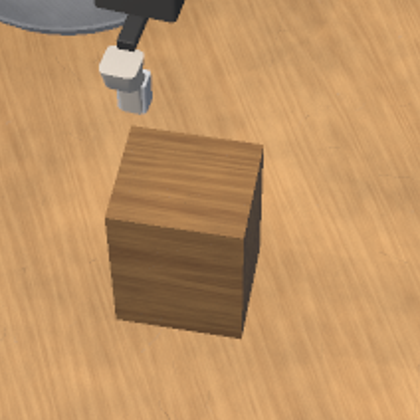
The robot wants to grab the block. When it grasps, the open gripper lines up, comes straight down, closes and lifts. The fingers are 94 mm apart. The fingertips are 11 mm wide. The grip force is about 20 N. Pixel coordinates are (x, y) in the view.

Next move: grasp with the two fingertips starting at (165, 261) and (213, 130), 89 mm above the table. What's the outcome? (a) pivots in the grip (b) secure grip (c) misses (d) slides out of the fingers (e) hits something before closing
b
